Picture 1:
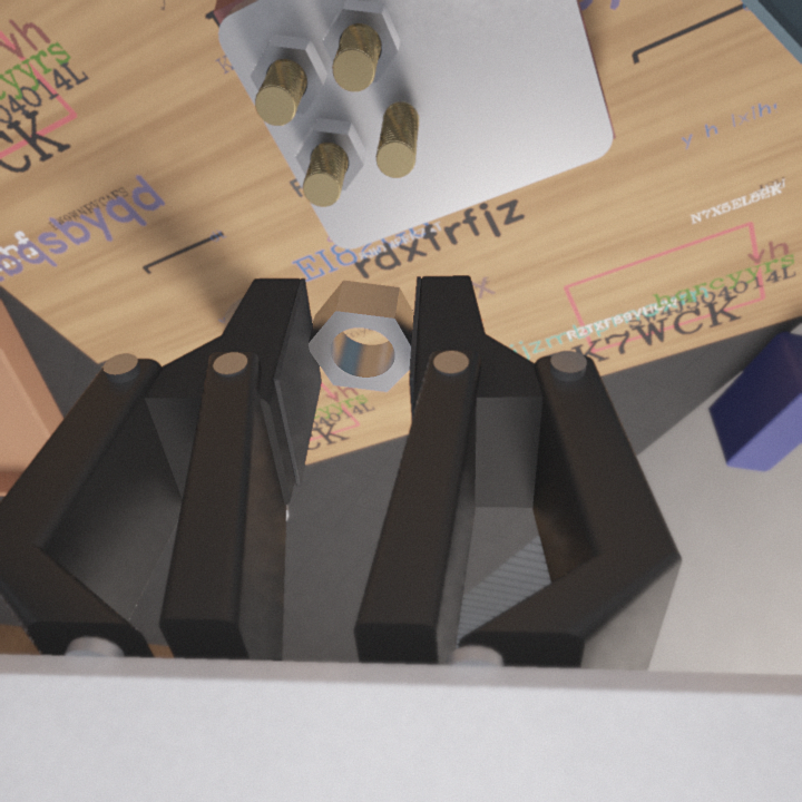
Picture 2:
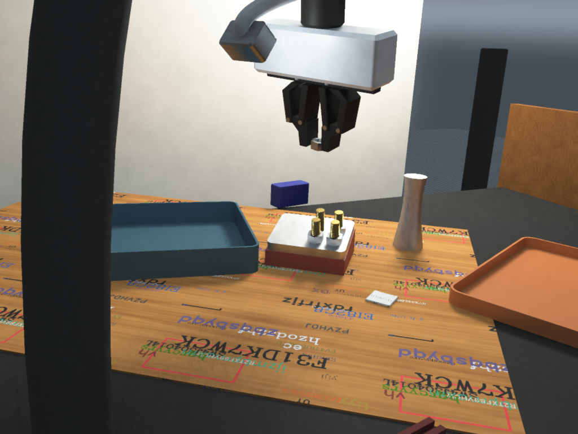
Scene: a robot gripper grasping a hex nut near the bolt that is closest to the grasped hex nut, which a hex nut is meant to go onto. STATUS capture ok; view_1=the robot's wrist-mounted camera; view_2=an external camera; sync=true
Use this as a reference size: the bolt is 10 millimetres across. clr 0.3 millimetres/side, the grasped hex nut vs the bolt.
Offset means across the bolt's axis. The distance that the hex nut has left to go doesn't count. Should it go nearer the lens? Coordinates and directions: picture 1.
No
